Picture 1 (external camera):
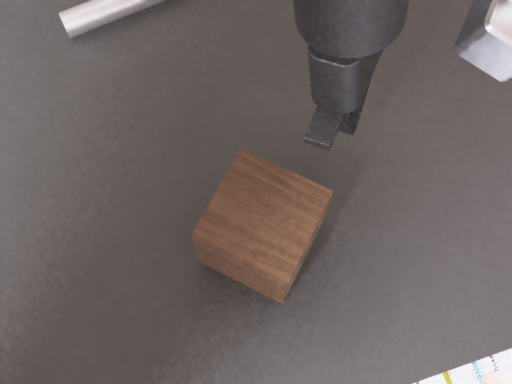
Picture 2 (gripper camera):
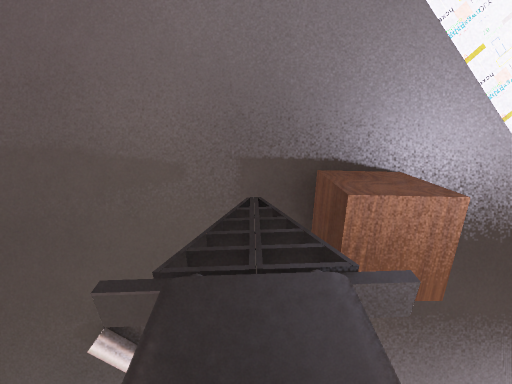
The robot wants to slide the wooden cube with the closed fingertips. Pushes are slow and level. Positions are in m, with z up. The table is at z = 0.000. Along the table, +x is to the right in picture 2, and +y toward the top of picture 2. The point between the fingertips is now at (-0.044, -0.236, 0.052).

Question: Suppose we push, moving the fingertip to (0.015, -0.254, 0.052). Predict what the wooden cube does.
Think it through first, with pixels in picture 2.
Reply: The push goes from (254, 204) to (359, 234).
In picture 2, it goes mostly right.
The center of mass is at (372, 227). Projected to the push's height, it's at (389, 243).
The push's line passes through the center of mass.
Pushing right, through the center of mass, slides it with almost no turn.
Answer: It slides along with almost no turn.
